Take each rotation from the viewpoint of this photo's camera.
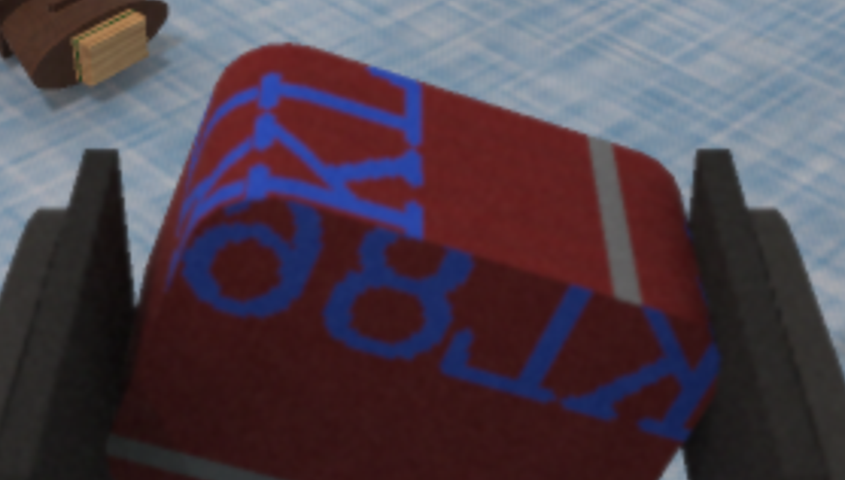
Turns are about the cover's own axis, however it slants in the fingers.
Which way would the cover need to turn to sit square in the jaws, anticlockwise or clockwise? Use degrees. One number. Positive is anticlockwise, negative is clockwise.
21
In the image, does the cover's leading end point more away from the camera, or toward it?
Away
